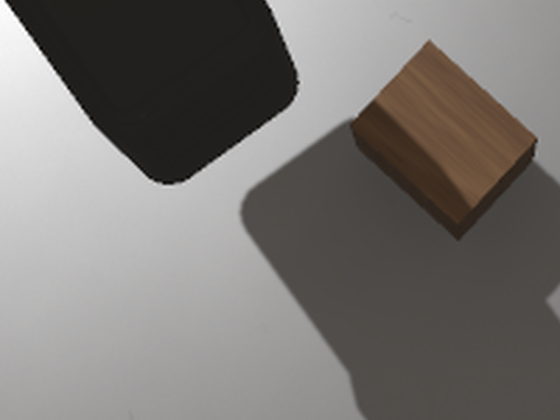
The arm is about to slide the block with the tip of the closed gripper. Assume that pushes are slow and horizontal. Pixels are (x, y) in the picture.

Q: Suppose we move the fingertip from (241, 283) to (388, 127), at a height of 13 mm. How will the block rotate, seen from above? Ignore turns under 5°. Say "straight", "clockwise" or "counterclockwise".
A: clockwise
